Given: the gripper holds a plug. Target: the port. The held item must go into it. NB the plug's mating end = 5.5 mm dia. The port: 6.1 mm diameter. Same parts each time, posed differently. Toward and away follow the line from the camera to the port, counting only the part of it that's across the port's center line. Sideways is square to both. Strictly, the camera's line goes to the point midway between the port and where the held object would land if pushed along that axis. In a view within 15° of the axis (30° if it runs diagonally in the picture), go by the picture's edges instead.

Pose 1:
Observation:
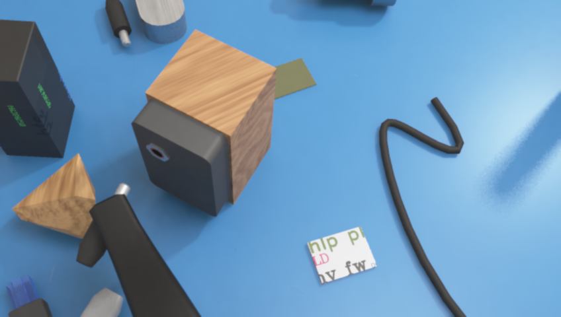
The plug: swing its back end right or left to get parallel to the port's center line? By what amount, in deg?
left, 8°
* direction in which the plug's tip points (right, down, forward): [0.36, -0.85, 0.39]

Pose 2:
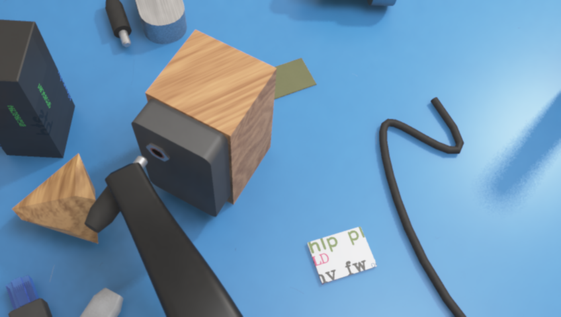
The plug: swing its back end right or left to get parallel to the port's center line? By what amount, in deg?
0°
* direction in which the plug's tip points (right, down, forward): [0.48, -0.77, 0.42]

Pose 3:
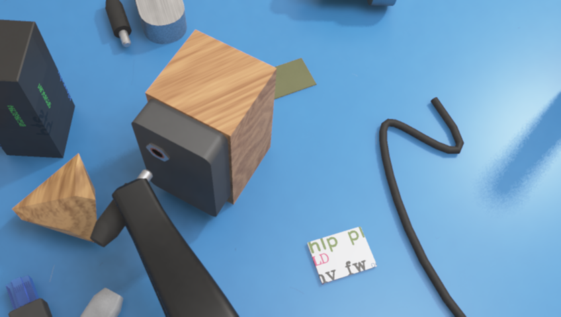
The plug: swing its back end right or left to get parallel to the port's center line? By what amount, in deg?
0°
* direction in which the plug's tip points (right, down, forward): [0.48, -0.77, 0.42]

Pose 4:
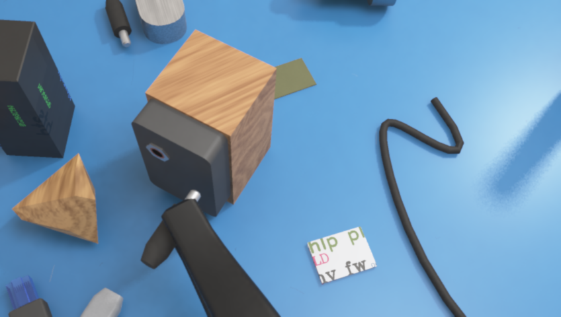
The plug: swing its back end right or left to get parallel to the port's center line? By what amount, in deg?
0°
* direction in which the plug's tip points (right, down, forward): [0.48, -0.77, 0.42]

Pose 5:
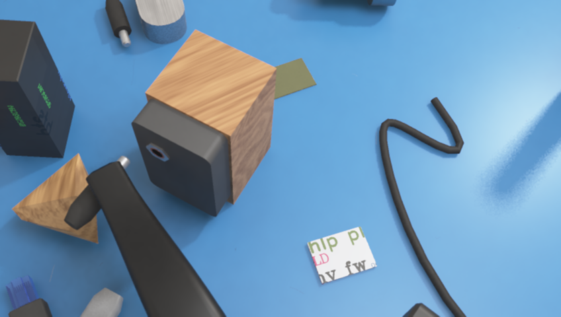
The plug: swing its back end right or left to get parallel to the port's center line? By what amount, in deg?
right, 3°
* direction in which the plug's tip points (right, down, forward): [0.51, -0.74, 0.44]

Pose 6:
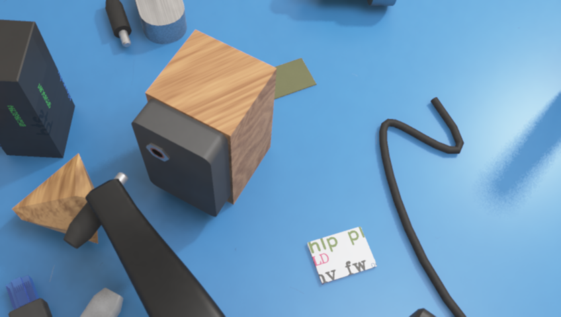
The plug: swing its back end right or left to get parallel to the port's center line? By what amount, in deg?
right, 1°
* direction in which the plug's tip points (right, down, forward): [0.50, -0.76, 0.41]

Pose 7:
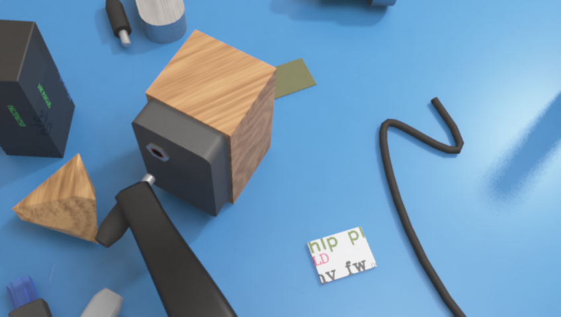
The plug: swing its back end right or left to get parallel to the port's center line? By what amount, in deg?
right, 1°
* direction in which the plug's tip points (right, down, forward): [0.48, -0.76, 0.43]

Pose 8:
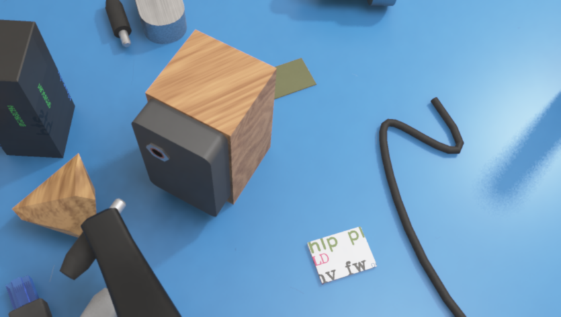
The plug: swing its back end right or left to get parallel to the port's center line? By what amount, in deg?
0°
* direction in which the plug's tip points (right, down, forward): [0.48, -0.77, 0.42]
